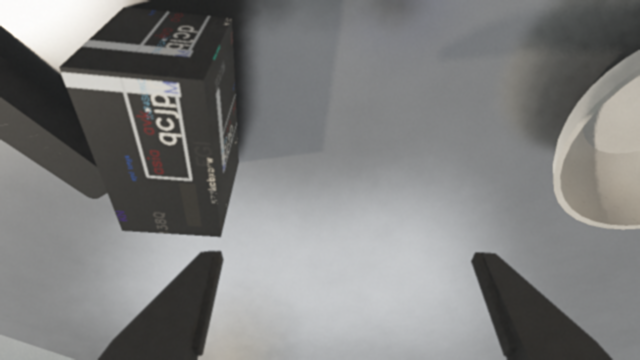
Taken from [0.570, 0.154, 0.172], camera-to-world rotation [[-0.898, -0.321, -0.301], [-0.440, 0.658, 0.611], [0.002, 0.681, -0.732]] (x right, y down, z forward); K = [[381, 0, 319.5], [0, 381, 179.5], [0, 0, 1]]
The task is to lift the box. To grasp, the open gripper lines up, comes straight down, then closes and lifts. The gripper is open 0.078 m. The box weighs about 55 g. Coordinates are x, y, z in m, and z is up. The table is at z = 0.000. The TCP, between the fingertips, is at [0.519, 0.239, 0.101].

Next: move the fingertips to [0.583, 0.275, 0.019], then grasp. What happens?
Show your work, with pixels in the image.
Open fingertips: [103, 118] and [267, 120]
Their height above the table: 0.019 m
Way in: clear.
The fingers overlap it by 0.037 m from their tips.
Width at the pads: 0.046 m
Once gripped, the pads press on it about 5° from head-on.
Weight: about 55 g
Center of mass: [174, 128], 0.001 m horizontally from the middle of where it's gripped
The pads can hold that.
Answer: It's held firmly, and lifts cleanly.
